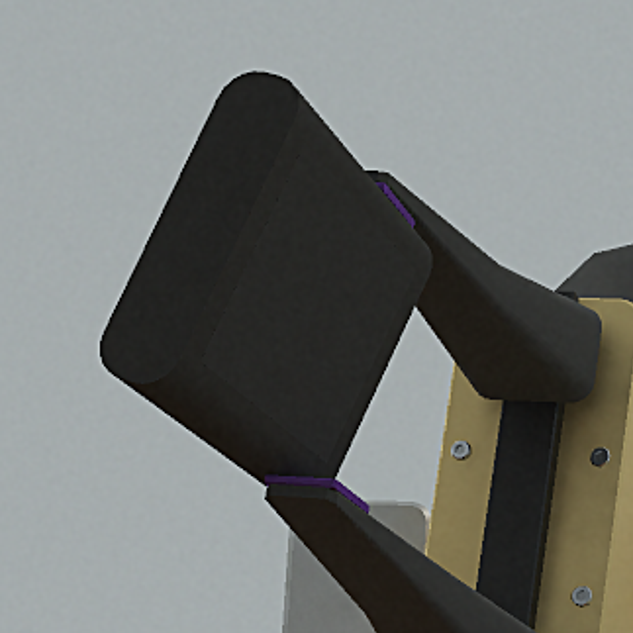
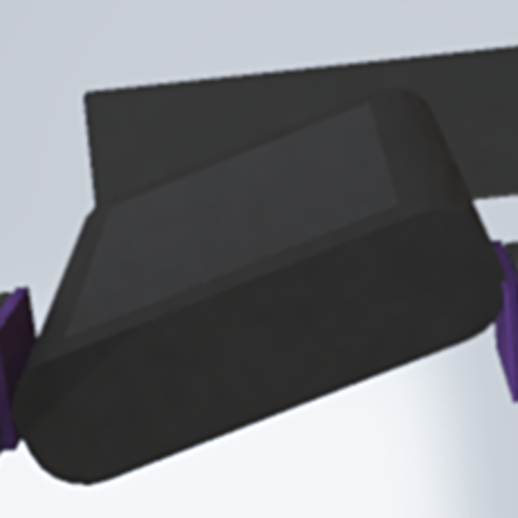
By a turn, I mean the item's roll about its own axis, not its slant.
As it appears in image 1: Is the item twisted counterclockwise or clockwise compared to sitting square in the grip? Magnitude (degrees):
clockwise, 16 degrees
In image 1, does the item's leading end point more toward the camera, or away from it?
toward
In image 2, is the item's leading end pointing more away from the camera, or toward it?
away
